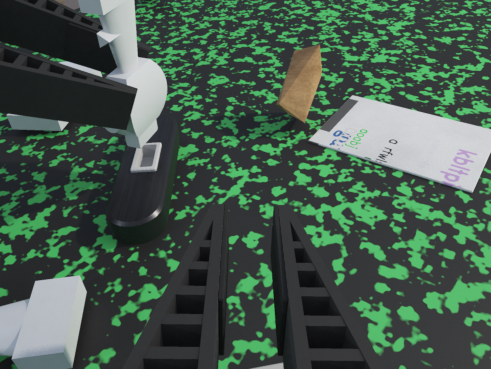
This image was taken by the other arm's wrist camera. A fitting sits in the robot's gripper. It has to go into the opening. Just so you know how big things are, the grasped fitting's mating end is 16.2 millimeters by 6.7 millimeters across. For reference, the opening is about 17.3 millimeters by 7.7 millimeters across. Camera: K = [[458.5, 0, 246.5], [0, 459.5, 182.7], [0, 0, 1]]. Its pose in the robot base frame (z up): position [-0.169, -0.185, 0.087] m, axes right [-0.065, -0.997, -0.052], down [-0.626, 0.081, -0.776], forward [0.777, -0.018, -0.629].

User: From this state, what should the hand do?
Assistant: Turn the fitting 21 degrees anticlockwise, as seen from its tail end. Shift the fitting 1 mm toward the viewer. Then slide it straight in.
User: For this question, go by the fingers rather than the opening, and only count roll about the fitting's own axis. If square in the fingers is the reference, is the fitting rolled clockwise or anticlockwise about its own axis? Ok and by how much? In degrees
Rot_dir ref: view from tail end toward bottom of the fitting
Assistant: clockwise, 21 degrees
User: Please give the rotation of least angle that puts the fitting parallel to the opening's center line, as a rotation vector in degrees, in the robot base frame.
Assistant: [-2, 2, 0]
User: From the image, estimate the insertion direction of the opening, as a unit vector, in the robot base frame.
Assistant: [0.00, 0.00, -1.00]
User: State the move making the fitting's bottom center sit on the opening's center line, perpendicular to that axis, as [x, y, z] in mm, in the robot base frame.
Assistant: [-1.0, 0.2, 0.0]
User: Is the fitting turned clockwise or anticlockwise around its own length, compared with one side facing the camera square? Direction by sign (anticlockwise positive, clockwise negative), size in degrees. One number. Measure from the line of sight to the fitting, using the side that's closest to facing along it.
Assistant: -36
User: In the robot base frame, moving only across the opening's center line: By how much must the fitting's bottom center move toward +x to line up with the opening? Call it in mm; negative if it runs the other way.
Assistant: -1
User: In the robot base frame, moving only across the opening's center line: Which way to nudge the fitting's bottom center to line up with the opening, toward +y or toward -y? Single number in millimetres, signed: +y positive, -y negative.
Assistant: 0
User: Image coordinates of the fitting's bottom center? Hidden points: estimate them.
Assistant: (143, 137)
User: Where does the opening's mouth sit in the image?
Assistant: (146, 155)
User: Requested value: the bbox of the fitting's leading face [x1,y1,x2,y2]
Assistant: [127, 127, 157, 148]
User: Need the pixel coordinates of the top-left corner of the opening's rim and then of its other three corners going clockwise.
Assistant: (140, 145), (157, 144), (152, 166), (134, 167)
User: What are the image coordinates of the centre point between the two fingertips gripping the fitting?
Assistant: (139, 86)
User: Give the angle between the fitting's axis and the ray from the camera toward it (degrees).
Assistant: 56 degrees
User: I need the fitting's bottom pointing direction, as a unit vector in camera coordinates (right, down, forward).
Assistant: [0.02, 0.76, 0.65]
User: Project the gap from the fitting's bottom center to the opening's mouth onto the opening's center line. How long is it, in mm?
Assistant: 9 mm
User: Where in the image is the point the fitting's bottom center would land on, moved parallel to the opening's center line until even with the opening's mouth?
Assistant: (146, 154)
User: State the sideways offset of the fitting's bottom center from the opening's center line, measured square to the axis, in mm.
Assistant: 1 mm
